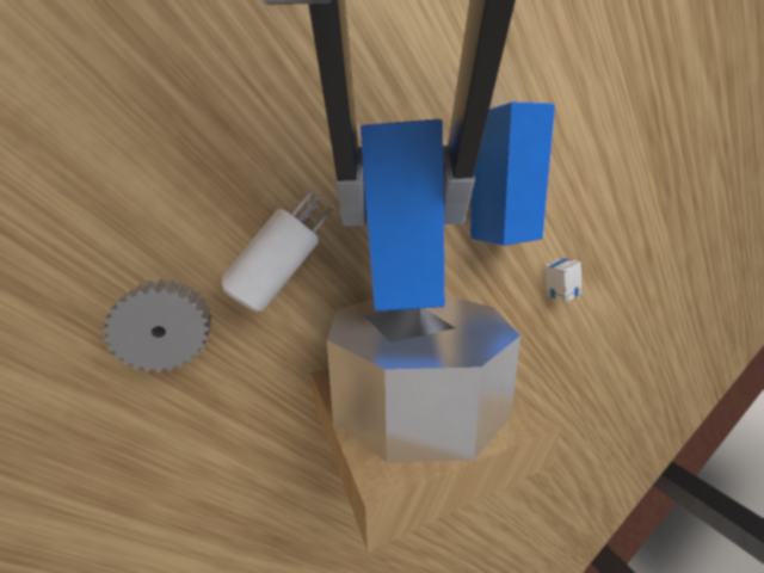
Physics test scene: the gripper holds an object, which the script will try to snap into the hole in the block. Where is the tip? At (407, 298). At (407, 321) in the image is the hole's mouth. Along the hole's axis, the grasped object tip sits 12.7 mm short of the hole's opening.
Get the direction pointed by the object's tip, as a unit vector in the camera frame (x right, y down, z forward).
[0.07, 0.95, 0.29]
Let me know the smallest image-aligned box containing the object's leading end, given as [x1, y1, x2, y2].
[377, 287, 442, 311]
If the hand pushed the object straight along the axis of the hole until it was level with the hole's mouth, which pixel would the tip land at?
(407, 320)
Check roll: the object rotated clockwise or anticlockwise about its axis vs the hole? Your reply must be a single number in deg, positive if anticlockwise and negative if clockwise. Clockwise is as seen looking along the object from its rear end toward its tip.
-24
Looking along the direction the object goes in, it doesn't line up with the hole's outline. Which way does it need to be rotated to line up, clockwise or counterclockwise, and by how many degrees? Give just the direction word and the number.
counterclockwise 24
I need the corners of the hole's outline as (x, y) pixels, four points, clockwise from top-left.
(363, 315), (420, 305), (456, 328), (390, 342)
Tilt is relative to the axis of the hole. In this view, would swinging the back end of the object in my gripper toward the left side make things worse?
Yes
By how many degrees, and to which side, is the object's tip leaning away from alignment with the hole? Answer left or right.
3 degrees, right
